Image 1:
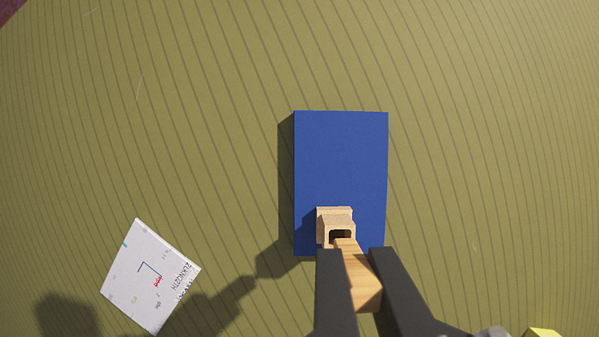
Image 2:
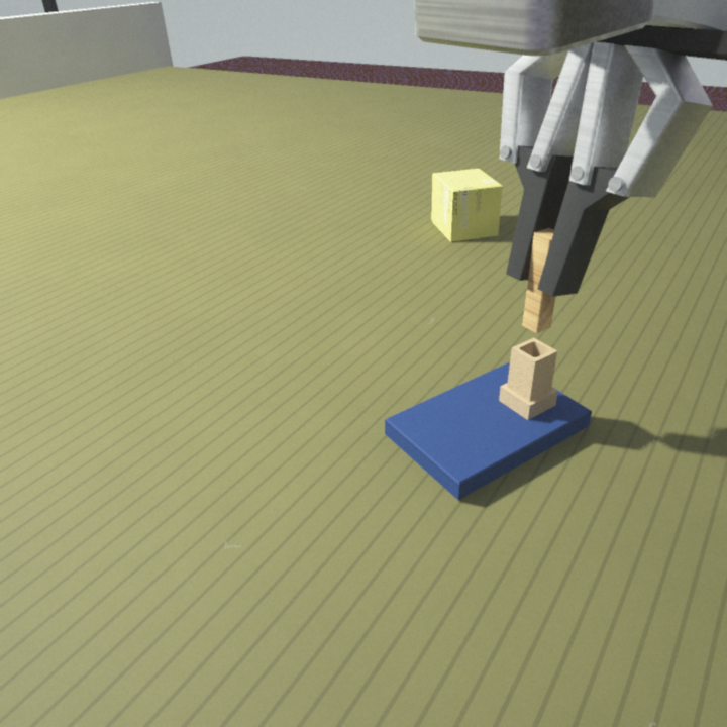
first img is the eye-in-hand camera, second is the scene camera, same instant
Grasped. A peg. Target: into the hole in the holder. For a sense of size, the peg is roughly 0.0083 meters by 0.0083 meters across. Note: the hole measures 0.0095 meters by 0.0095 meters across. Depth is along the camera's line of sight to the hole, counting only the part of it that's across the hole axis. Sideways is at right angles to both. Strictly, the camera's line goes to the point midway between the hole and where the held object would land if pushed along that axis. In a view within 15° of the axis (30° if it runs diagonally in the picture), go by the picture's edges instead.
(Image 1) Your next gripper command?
It's lined up and straight, so push it straight in.
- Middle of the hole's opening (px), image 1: (339, 240)
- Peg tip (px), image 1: (344, 248)
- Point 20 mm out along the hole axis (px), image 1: (347, 258)
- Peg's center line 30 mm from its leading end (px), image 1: (359, 284)
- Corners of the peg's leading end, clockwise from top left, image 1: (333, 238), (355, 237), (354, 257), (333, 258)
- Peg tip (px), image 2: (536, 326)
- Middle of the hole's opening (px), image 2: (534, 349)
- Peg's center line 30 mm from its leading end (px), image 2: (546, 256)
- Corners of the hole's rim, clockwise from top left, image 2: (517, 348), (534, 340), (551, 350), (535, 358)
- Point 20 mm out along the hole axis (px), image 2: (540, 306)
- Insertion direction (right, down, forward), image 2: [0.04, 0.83, 0.55]
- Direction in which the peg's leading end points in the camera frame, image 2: [0.03, 0.83, 0.55]
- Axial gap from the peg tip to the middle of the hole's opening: 11.1 mm
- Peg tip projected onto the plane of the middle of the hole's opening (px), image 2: (533, 349)
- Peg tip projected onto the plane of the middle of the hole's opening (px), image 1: (340, 239)
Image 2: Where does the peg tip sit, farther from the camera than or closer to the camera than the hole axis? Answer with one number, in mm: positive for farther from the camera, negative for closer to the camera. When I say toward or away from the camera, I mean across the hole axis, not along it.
-0.3
